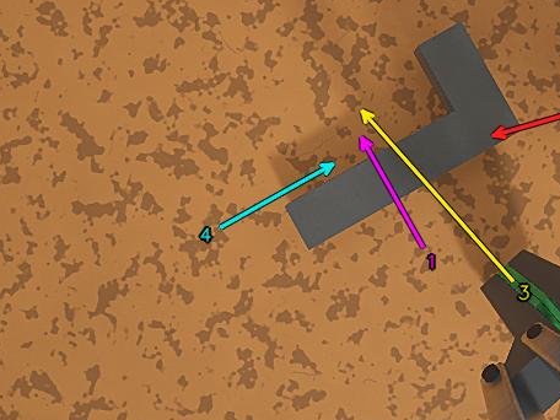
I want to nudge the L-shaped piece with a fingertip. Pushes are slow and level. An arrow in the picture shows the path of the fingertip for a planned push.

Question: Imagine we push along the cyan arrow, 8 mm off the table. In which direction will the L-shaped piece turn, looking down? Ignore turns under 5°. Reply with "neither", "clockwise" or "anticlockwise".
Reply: neither
